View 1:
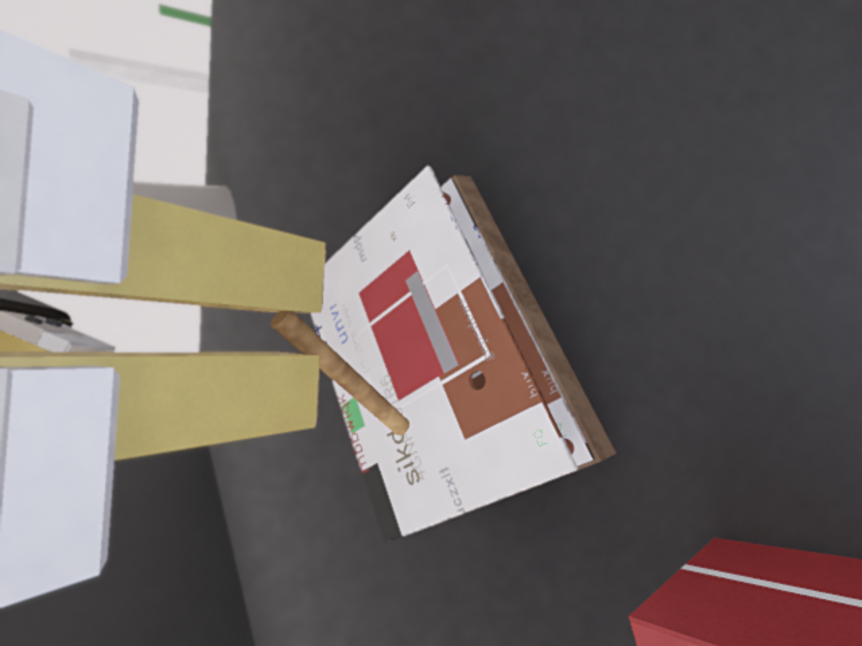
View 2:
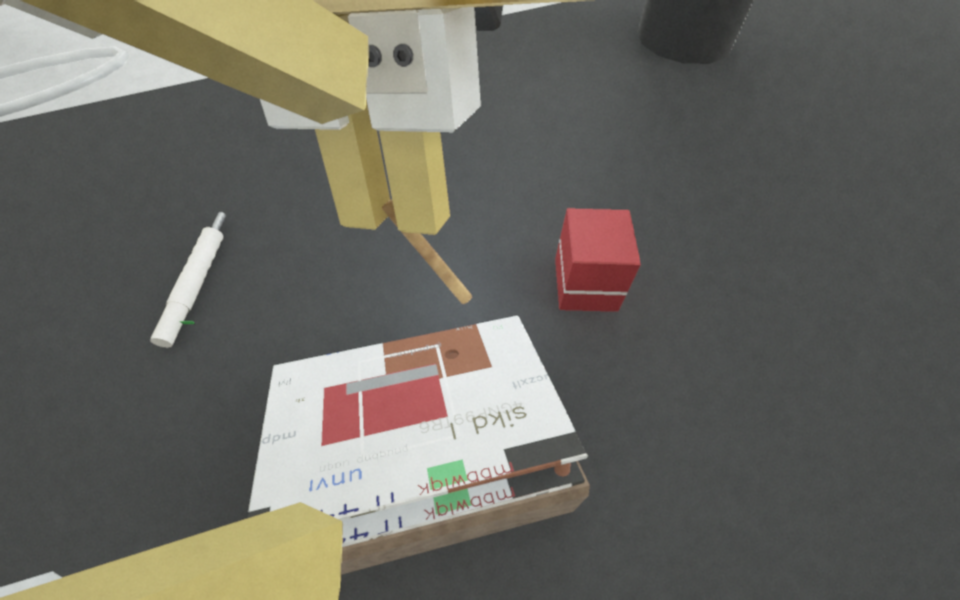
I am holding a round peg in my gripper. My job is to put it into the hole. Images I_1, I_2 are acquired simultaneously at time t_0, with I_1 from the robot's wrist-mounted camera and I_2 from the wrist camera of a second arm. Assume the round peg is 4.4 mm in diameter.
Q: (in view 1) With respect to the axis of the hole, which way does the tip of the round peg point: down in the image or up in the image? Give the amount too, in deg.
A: down, 34 degrees
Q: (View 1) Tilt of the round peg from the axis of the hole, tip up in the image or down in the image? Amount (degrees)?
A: down, 34 degrees
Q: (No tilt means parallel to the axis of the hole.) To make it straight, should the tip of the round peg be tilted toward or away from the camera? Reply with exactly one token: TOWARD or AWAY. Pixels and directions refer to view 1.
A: TOWARD
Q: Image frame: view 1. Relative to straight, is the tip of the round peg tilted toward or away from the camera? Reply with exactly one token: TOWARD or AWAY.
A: AWAY
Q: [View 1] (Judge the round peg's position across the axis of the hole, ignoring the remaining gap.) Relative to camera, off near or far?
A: Far
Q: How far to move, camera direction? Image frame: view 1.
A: 4.5 mm toward the camera.
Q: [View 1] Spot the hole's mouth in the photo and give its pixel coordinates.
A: (477, 380)
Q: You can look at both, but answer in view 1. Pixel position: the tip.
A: (402, 427)
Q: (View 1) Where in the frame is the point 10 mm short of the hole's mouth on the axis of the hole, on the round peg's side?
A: (457, 382)
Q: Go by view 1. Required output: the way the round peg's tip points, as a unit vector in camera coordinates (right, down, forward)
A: [0.46, 0.62, 0.64]
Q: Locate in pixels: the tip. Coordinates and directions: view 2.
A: (467, 300)
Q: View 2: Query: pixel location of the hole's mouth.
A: (451, 354)
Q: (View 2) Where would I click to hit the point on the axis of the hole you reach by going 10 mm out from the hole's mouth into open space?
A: (448, 334)
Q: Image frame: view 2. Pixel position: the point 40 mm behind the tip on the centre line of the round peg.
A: (389, 207)
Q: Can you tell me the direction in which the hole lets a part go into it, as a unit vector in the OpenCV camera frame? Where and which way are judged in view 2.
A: [0.07, 0.80, 0.59]
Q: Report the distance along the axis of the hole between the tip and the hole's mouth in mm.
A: 29.0 mm
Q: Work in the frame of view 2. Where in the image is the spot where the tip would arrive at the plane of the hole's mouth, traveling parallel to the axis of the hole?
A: (474, 362)
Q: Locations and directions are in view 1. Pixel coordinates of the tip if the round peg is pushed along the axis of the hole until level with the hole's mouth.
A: (468, 413)
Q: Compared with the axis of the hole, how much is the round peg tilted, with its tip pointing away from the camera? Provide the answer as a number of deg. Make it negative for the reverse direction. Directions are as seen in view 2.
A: -16
